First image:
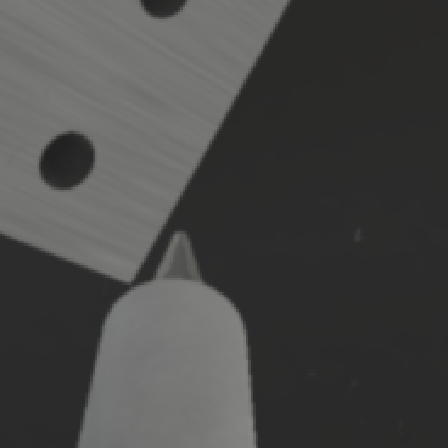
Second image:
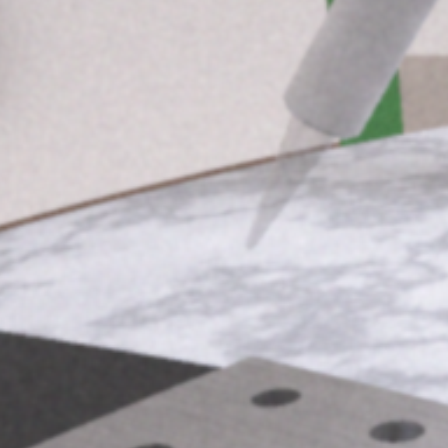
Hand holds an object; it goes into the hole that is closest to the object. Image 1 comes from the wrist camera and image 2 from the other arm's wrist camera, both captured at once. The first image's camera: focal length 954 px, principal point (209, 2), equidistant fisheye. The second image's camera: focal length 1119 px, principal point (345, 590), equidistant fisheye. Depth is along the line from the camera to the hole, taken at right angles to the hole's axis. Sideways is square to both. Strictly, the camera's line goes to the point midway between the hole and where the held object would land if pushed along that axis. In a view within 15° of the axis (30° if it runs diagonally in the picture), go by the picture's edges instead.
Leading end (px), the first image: (180, 238)
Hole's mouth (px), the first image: (67, 161)
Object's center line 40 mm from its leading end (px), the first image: (168, 440)
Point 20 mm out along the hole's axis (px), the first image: (145, 221)
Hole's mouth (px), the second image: (275, 397)
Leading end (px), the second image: (249, 246)
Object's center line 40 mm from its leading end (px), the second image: (371, 24)
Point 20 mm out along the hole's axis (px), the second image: (261, 278)
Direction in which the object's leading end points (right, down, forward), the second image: [-0.46, 0.64, 0.61]
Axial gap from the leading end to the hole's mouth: 25.2 mm
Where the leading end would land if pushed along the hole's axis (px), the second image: (267, 397)
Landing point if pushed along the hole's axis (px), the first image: (76, 160)
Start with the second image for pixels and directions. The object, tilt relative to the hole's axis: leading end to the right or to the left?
Left
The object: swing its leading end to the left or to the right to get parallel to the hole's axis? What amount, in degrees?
Right, 31 degrees
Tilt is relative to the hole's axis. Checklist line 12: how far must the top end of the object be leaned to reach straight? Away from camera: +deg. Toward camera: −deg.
17°
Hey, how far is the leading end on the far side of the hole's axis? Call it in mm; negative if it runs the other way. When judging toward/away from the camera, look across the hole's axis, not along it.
0.5
